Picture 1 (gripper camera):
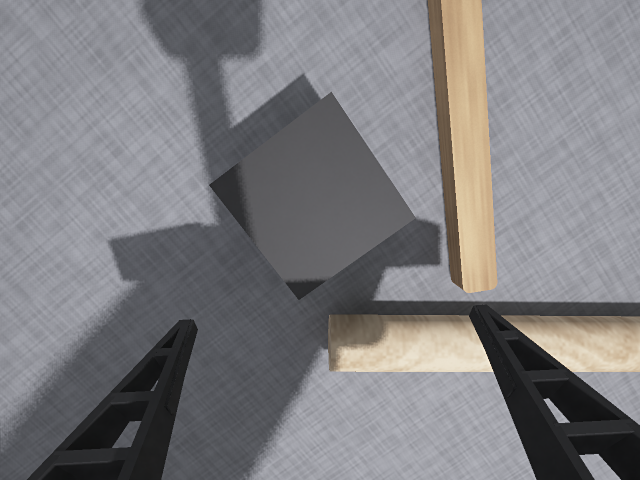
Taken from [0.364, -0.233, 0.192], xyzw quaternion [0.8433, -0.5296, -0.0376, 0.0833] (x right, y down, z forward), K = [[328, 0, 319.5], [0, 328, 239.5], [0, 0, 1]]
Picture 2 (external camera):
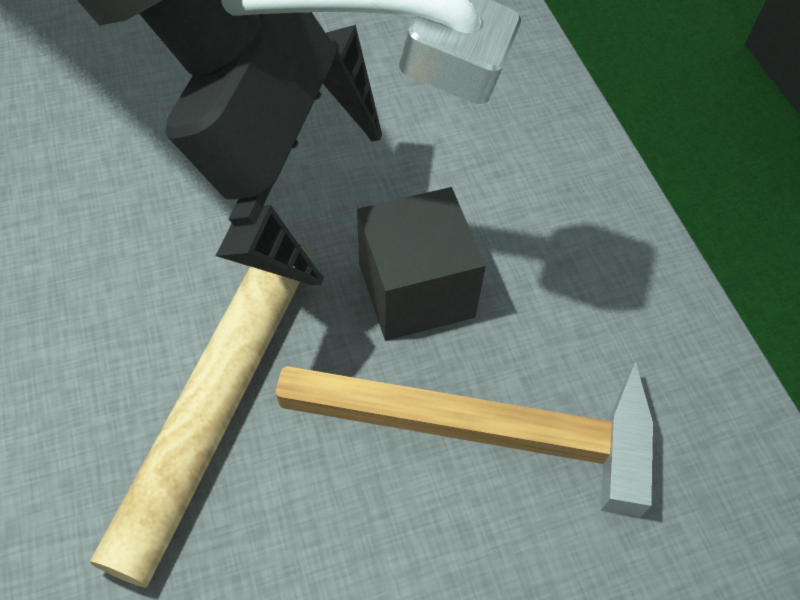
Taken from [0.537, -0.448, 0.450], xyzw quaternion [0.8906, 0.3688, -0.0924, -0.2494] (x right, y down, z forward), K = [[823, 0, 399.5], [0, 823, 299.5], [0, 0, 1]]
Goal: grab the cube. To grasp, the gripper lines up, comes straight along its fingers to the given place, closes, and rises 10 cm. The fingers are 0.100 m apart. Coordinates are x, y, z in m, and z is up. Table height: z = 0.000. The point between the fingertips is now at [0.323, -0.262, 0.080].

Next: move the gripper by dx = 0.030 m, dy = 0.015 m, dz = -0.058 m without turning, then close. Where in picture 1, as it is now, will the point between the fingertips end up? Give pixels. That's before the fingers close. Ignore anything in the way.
[326, 209]

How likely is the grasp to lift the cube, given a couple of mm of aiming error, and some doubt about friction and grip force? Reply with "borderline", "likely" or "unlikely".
likely
